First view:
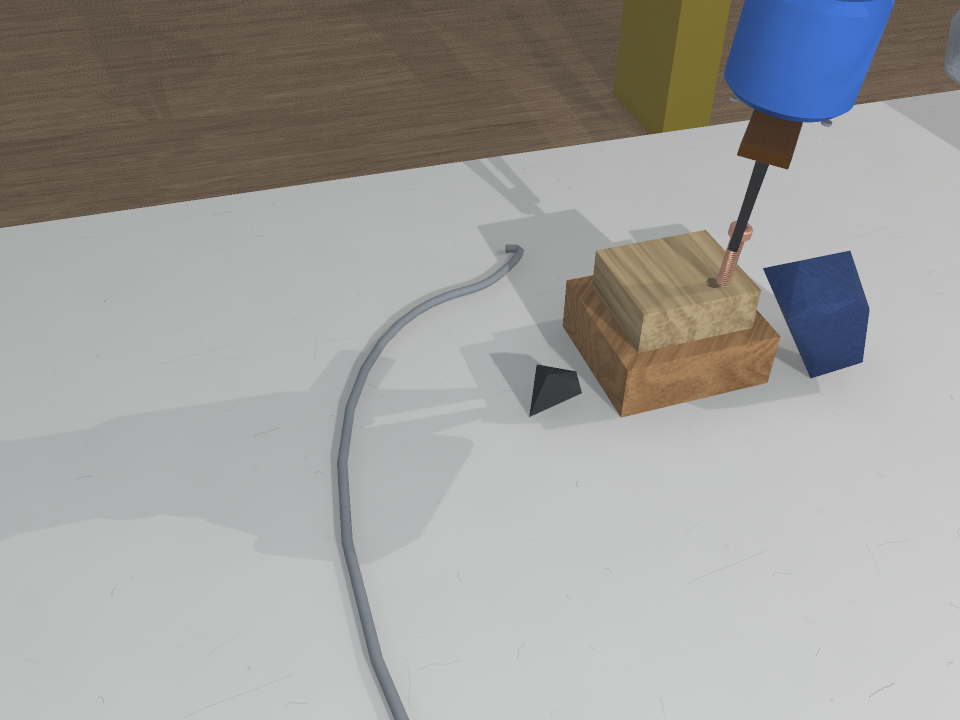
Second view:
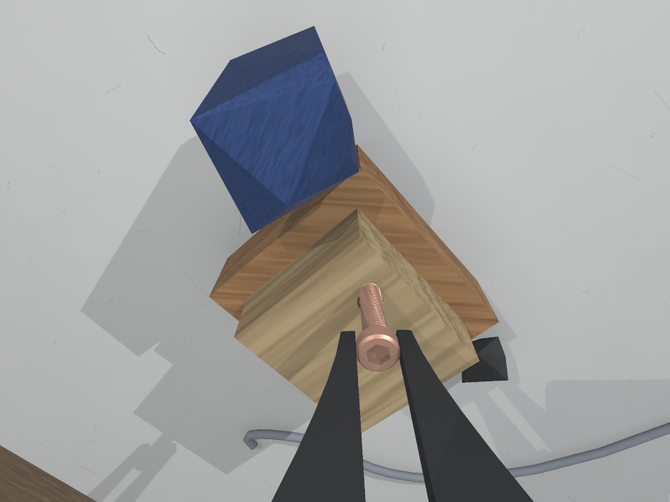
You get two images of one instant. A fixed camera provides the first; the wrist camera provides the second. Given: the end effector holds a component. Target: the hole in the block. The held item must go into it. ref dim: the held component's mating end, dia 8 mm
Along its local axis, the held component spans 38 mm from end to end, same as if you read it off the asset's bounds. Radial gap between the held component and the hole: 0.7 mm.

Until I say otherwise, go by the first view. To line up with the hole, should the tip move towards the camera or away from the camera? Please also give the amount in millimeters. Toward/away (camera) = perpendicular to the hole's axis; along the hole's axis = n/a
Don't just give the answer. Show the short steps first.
The first view: tip at (722, 282), hole at (713, 282)
The second view: tip at (369, 292), hole at (370, 301)
Let g be the gap along the axis, d the offset away from the first view's camera, and s the offset to the right in the first view
s ≈ 5.0 mm
In the first view it looks 1.1 mm out along the axis: 0.82 g + 0.57 d = 1.1
In the second view it looks 0.3 mm across the axis (right is positive): -1.0 d + 0.02 s = 0.3
Solving: g = 1.5 mm, d = -0.2 mm
Answer: away, 0.2 mm

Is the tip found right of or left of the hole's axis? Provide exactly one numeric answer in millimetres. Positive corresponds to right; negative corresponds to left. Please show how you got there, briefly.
Tip at (722, 282), hole at (713, 282)
Gap along the axis ≈ 1.4 mm
Pushed straight in, it lands at (722, 284)
Its miss has a component of 9.2 px right
Scale that way ≈ 1.83 px/mm
Offset = 9.2 / 1.83 = 5.0 mm
Answer: 5.0

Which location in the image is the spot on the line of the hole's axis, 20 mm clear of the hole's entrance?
(719, 253)

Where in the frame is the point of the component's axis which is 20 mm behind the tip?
(732, 253)

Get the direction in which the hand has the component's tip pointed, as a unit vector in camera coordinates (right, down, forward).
[-0.10, 0.73, 0.68]

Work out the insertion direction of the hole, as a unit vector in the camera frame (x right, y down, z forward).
[-0.01, 0.76, 0.65]

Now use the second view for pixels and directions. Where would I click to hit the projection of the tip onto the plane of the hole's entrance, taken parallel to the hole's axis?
(369, 290)

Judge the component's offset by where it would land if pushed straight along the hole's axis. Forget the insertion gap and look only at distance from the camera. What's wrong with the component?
Too close to the camera.

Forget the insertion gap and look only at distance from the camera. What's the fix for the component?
Move it away from the camera.
